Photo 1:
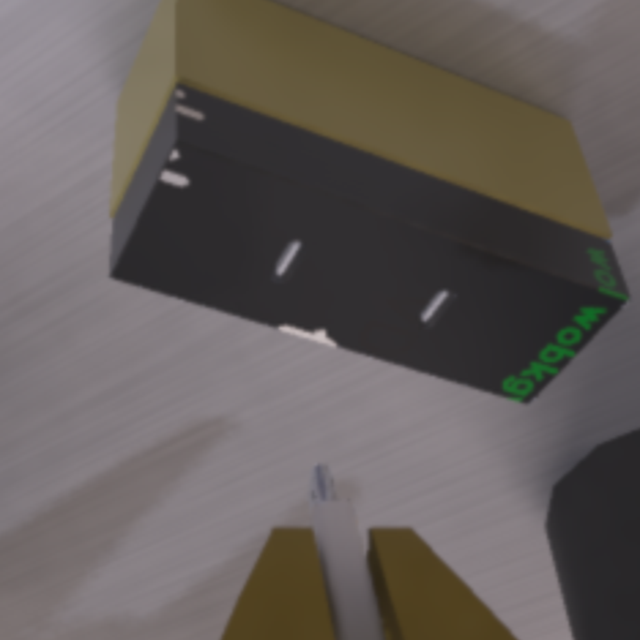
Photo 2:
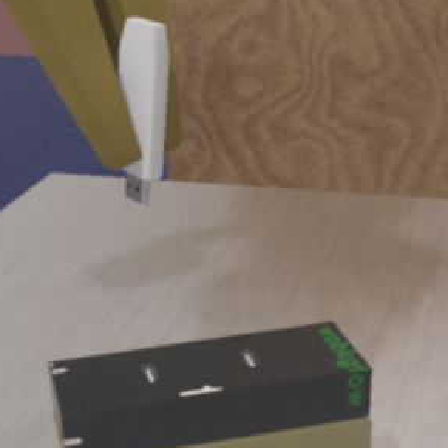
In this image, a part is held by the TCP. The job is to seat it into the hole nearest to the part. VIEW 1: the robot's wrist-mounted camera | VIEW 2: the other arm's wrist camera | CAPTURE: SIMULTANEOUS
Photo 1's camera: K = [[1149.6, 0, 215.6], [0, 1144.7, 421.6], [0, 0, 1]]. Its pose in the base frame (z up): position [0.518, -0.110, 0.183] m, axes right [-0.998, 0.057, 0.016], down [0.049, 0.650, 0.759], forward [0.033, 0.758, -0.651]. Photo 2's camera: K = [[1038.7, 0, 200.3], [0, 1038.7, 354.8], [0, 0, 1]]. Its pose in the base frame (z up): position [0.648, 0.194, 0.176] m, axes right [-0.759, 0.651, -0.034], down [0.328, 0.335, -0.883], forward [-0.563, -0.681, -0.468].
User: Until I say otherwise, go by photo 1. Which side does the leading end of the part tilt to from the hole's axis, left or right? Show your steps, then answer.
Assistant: Leading end at (318, 481)
20 mm back along its center line: (348, 621)
If it were straight, that would be at (331, 618)
The difference has a component of 16.9 px right
At about 8.69 px/mm, that's 16.9 / 8.69 = 1.9 mm
Its rear end leans asin(1.9 / 20) = 5° that way, so its leading end points left
Answer: left

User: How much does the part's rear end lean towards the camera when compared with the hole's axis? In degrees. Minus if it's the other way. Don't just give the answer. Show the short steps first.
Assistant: If it were straight, the part would be seen about 53° from end-on
It's seen about 56° from end-on
Its rear end leans 56 - 53 = 3° away from the camera, so its leading end points towards the camera
Answer: -3

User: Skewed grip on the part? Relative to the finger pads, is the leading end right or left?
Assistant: left

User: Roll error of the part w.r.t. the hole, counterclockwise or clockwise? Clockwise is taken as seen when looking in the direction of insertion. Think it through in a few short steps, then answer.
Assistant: Across its leading end, its midline runs from (308, 482) to (328, 481)
Matched to the hole, that would run from (309, 480) to (327, 483)
So it's rolled about 23° counterclockwise
Answer: counterclockwise

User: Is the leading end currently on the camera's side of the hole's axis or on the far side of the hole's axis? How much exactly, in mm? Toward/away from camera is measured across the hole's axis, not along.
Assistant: 2.3 mm to the camera's side

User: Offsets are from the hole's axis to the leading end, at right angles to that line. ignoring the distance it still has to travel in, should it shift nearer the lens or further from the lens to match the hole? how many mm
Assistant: further from the lens, 2.3 mm
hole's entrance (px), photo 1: (288, 262)
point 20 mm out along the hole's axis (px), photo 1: (296, 356)
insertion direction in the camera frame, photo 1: [-0.02, -0.76, 0.65]
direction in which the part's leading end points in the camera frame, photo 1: [-0.12, -0.78, 0.61]
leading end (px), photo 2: (136, 200)
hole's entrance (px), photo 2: (149, 372)
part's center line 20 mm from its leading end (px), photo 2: (141, 116)
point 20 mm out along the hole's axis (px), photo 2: (145, 300)
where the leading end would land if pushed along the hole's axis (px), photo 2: (147, 367)
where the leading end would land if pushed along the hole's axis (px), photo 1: (296, 250)
